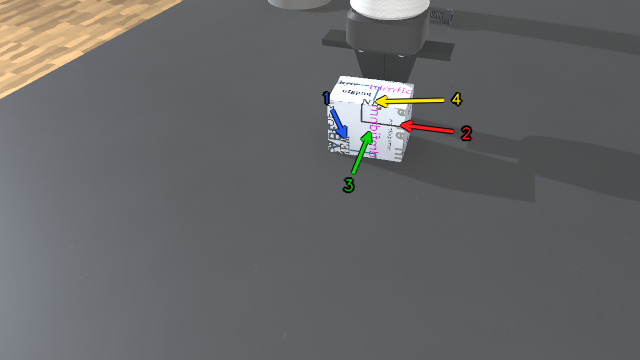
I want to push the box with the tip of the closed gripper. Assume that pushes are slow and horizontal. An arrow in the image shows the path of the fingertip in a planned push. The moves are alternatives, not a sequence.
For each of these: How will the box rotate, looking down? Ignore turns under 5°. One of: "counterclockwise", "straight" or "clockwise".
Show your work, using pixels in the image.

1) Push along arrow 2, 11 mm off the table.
Center of mass: (370, 118)
Path: (452, 131) to (402, 125)
Looking along the push, its line passes 17 mm right of the center of mass.
Pushing on the right turns it counterclockwise.
Answer: counterclockwise

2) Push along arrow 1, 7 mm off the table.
Center of mass: (370, 118)
Path: (332, 110) to (344, 136)
Looking along the push, its line passes 21 mm right of the center of mass.
Pushing on the right turns it counterclockwise.
Answer: counterclockwise
